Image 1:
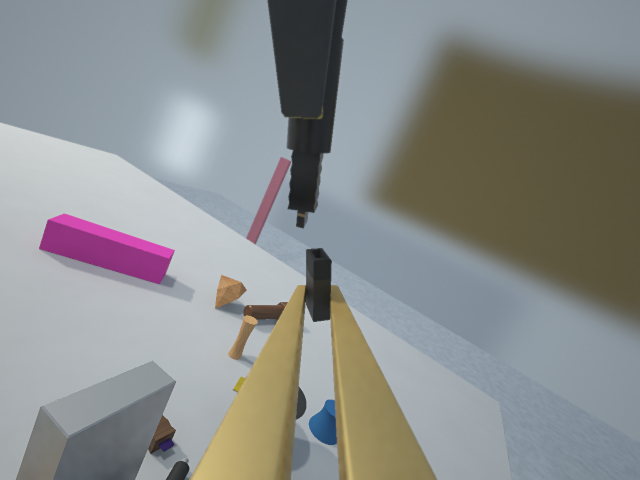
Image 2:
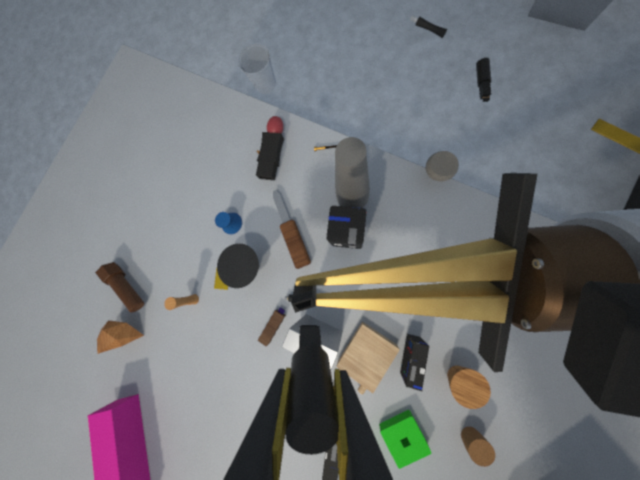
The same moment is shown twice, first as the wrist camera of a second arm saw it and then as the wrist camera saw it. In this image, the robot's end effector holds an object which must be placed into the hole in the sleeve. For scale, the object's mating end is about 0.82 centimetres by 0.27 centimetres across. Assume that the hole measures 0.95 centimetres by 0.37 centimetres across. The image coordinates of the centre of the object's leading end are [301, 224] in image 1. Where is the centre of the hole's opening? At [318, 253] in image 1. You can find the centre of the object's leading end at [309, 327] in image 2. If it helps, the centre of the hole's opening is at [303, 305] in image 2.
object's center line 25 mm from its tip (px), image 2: [310, 362]
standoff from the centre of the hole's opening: 0.0116 m
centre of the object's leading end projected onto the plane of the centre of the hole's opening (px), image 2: [309, 314]
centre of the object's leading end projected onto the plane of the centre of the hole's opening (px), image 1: [301, 256]

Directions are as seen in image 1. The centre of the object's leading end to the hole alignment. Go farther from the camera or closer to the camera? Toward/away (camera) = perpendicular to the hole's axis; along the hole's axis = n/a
farther

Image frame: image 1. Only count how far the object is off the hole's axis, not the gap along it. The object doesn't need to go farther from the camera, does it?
Yes, it does.

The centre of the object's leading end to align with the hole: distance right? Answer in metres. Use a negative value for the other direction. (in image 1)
0.0058

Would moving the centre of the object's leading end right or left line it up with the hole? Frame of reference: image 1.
right
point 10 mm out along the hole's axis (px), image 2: [302, 316]

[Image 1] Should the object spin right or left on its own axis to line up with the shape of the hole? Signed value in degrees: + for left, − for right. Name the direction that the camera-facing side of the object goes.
-21
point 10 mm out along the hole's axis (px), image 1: [318, 226]

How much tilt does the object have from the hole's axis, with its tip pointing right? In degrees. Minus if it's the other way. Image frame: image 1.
-5

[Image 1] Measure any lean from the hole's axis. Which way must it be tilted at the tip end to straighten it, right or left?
right

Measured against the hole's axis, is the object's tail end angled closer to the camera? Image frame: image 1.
yes

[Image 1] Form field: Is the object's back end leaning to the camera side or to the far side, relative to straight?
The back end leans 3° to the camera side.
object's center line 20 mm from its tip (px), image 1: [307, 164]
